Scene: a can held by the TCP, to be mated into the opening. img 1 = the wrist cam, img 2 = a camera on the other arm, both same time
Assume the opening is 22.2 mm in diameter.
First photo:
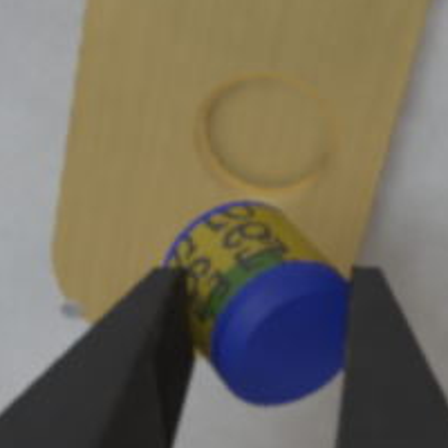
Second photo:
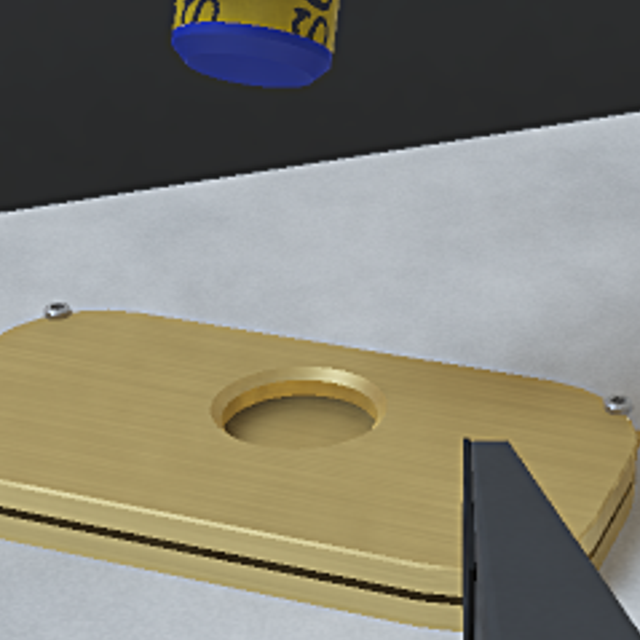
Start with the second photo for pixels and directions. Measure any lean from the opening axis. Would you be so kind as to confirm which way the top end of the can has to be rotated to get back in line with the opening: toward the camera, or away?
Toward
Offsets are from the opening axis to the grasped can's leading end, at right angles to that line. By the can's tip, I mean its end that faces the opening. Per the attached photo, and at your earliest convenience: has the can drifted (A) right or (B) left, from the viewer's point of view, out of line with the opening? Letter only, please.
B
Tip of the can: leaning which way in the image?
Left
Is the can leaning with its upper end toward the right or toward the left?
Its upper end is leaning toward the right.
